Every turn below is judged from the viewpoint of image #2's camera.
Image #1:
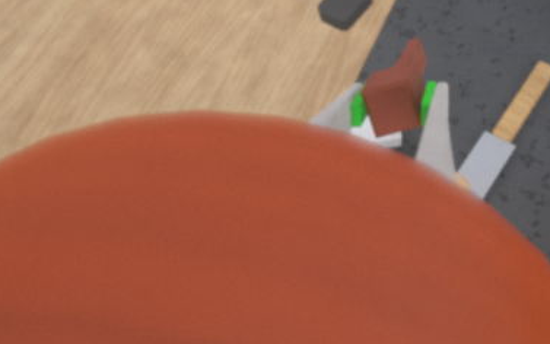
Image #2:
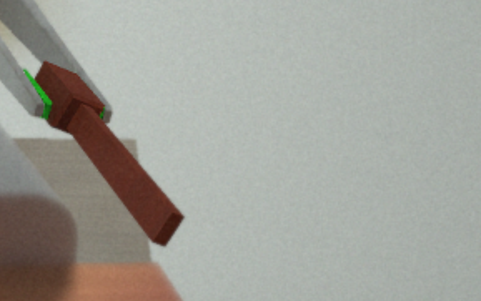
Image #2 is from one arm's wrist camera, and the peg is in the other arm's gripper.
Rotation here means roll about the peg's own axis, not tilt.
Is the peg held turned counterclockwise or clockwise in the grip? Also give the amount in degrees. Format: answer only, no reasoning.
clockwise, 16°
